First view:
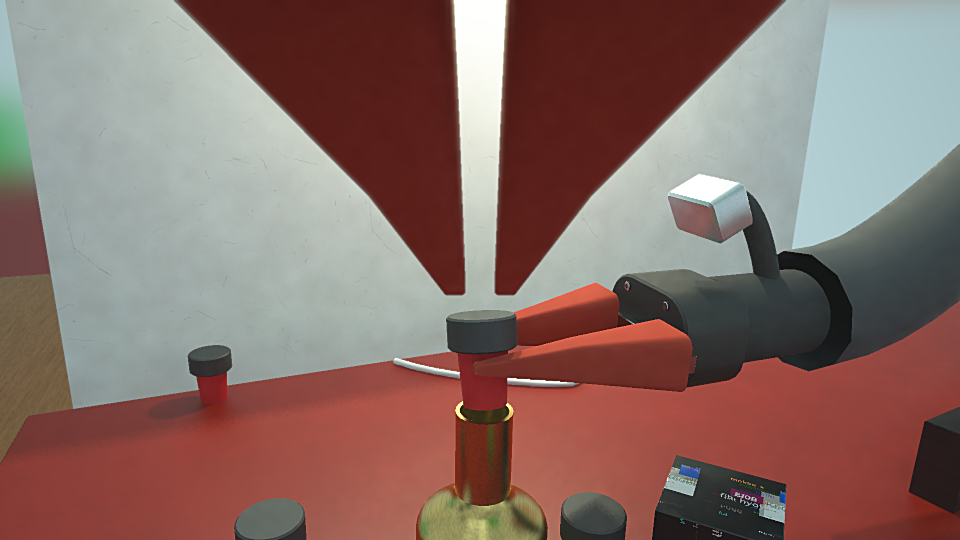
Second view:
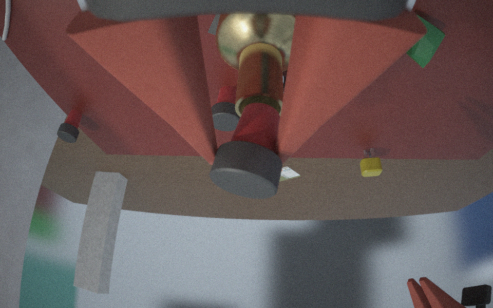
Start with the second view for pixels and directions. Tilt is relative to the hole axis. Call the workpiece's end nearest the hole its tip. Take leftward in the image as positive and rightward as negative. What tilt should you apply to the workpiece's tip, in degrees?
11°
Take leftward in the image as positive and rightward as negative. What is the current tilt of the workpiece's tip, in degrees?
-11°
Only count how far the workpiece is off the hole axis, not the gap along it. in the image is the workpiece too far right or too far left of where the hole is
too far right
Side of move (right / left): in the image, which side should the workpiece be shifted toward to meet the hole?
Left
